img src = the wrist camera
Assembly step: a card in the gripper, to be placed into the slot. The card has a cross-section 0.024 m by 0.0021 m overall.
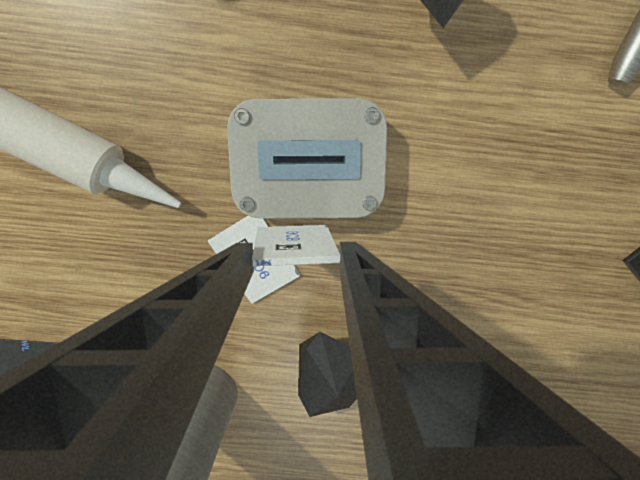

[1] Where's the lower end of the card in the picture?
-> (292, 228)

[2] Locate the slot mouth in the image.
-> (309, 160)

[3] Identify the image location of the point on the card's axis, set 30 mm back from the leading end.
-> (296, 258)

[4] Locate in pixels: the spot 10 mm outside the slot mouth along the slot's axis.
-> (308, 161)

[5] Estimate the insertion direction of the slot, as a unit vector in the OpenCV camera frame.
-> [0.00, -0.26, 0.97]

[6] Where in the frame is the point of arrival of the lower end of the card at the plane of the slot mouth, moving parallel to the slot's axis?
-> (293, 226)

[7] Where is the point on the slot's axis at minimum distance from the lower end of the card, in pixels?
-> (309, 160)

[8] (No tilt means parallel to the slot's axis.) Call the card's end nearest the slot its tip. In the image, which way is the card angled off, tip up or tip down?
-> Tip up

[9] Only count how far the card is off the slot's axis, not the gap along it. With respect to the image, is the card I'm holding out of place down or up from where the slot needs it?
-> down

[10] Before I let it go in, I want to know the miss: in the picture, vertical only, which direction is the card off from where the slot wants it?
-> Down

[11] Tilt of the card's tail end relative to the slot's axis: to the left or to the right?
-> right

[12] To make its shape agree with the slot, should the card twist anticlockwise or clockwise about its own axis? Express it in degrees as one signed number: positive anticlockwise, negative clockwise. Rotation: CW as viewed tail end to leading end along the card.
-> 0
